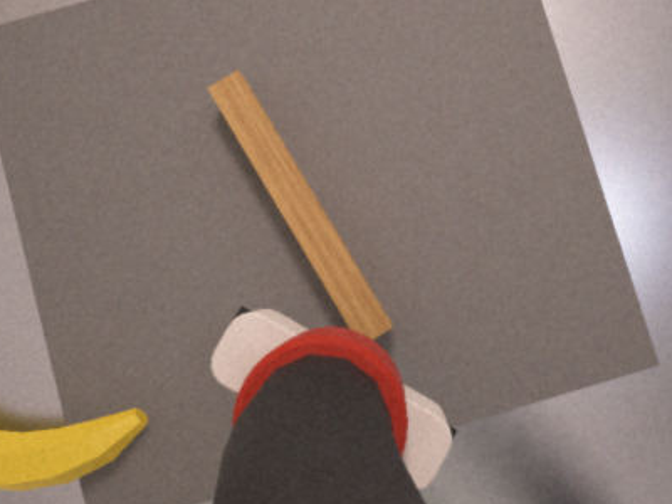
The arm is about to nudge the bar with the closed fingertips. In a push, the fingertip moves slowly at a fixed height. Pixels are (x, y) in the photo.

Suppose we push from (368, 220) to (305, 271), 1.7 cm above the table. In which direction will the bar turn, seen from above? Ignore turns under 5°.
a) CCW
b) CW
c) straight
b
